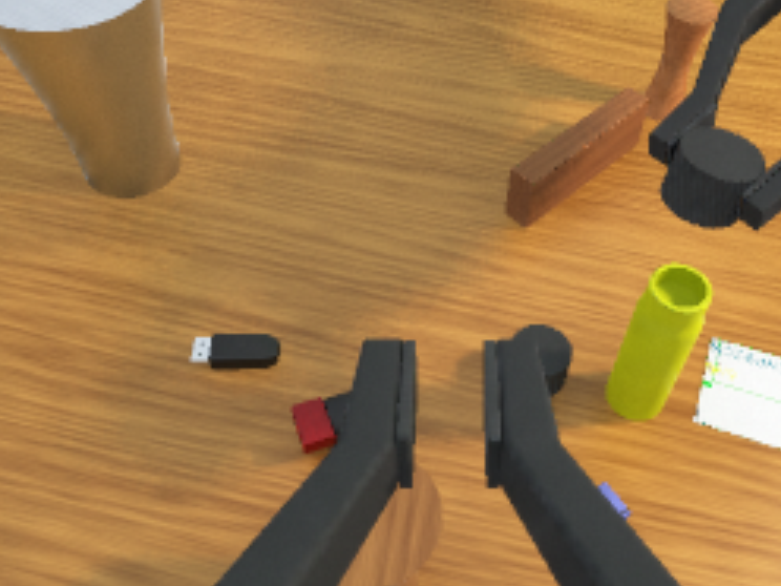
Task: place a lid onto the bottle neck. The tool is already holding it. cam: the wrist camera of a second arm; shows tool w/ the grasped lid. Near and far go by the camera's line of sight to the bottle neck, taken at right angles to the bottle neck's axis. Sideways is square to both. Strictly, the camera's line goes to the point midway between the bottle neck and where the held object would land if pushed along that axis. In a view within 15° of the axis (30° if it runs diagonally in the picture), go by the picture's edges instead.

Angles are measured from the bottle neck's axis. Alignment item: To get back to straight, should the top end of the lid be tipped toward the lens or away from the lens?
The top end should be tipped 6.6° toward the lens.
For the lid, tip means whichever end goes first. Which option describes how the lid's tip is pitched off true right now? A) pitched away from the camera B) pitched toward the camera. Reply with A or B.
B
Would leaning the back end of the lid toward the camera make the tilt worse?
No
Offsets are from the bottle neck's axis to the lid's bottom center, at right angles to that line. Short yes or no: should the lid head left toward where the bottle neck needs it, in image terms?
No
